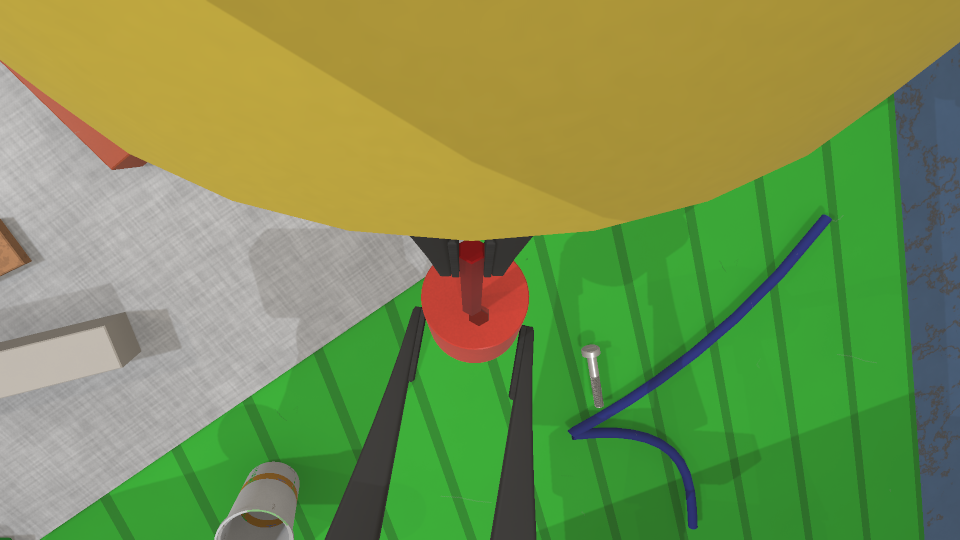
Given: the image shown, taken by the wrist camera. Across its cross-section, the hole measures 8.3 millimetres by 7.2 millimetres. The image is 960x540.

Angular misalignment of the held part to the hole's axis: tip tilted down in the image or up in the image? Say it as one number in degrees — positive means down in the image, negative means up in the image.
0.0

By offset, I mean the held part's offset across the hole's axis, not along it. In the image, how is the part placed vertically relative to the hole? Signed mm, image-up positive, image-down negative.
+2.7 mm

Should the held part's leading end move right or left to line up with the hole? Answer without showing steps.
Right
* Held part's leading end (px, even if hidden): (471, 306)
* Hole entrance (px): (478, 314)
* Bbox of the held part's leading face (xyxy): [463, 298, 479, 314]
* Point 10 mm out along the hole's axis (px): (479, 308)

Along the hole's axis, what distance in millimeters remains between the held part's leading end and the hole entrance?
Can't tell exactly when looking along the axis: roughly 0 to 10 mm. A look from the side would settle it.
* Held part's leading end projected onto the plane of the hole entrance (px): (471, 307)
